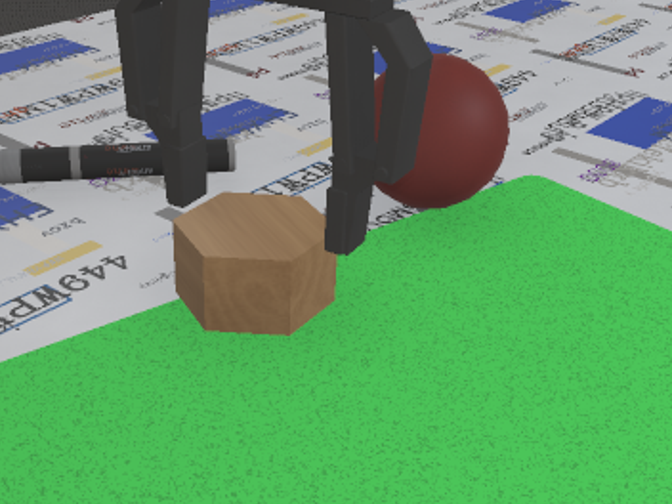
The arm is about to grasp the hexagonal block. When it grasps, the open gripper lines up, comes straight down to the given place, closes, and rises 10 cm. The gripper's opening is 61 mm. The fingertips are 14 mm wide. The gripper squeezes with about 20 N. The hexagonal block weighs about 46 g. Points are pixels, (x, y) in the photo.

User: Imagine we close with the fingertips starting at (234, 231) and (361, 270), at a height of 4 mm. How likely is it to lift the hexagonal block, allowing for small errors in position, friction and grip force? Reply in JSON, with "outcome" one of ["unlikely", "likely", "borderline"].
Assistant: {"outcome": "unlikely"}
